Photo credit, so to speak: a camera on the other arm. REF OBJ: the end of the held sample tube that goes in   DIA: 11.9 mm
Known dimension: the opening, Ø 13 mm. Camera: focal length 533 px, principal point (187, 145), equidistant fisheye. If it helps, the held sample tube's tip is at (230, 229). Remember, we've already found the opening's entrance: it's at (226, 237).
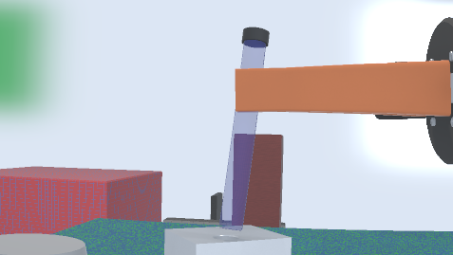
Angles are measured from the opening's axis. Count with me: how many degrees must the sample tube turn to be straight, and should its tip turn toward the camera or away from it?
8 degrees, away from the camera.
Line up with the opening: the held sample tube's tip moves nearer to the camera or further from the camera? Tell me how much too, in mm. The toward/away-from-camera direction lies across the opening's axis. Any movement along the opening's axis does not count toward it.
Can't tell exactly from this view: somewhere between 4 mm nearer and 9 mm further. A closer look or another angle would help.
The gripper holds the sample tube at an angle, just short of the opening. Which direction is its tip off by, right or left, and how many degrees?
Left, 6 degrees
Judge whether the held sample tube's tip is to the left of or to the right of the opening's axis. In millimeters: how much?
right, 2 mm
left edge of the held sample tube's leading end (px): (220, 227)
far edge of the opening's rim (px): (226, 235)
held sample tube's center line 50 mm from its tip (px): (243, 131)
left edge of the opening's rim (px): (213, 237)
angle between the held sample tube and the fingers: 82°
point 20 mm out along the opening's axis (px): (227, 198)
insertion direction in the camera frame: [-0.02, 1.00, 0.01]
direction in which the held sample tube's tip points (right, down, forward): [-0.14, 0.98, -0.12]
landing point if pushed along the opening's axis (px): (230, 239)
